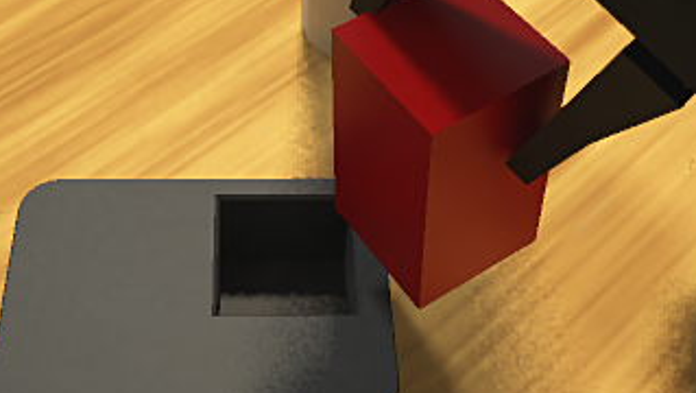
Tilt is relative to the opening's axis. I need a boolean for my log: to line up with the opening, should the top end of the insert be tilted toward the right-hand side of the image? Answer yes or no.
yes

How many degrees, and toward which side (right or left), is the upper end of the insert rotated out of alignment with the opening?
4° to the left

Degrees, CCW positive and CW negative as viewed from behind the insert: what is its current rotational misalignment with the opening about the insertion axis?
31°

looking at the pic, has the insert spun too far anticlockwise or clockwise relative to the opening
anticlockwise

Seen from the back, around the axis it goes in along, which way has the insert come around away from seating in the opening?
Counterclockwise

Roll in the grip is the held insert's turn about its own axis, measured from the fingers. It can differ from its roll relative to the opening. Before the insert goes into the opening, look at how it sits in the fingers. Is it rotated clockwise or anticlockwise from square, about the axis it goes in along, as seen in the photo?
It's rotated clockwise from square.

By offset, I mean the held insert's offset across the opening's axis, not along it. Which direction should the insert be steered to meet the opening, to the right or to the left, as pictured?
It should be steered to the left.
